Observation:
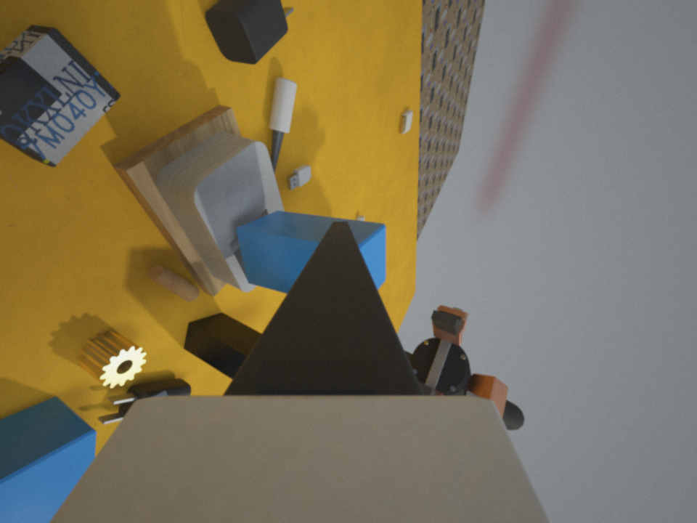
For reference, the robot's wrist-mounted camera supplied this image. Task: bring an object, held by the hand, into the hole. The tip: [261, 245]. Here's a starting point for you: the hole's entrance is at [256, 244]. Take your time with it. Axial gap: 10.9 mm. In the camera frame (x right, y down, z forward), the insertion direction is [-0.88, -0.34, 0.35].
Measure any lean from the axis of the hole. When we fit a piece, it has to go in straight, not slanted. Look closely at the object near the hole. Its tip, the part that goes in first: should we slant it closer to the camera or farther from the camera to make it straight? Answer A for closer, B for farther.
A
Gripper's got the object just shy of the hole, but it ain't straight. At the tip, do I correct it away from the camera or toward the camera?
Toward
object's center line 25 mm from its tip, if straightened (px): [292, 258]
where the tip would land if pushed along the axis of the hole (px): [249, 240]
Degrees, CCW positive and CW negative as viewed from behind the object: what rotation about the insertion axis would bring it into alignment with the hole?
21°
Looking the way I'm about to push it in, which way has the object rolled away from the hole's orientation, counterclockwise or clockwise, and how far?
Clockwise, 21°.
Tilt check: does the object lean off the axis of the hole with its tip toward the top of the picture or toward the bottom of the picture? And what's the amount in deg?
down, 9 degrees
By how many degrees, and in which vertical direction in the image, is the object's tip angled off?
9° down
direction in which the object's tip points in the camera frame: [-0.88, -0.17, 0.45]
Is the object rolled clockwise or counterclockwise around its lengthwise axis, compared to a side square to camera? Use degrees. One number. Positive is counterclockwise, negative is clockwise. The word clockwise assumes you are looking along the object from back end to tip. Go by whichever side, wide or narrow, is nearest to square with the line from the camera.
30
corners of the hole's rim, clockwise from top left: [228, 243], [266, 208], [278, 245], [247, 280]
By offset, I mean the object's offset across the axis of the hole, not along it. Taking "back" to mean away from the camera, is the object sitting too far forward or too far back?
too far forward
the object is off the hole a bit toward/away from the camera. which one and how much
toward, 9.3 mm
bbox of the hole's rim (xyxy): [228, 208, 278, 280]
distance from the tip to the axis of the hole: 9.3 mm
